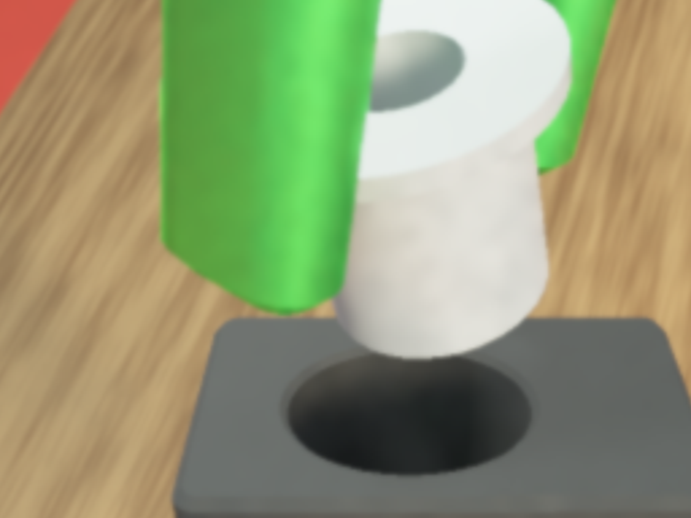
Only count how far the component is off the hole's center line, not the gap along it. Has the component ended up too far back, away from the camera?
Yes
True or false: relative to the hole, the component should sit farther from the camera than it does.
False
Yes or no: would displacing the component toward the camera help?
Yes
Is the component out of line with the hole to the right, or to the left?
right
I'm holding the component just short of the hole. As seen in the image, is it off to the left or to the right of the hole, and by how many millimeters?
To the right, 3 mm
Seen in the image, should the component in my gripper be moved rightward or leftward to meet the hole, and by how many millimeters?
Leftward, 3 mm
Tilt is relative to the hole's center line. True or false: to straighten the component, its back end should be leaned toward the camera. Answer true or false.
false
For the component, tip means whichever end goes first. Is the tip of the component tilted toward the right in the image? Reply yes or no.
yes
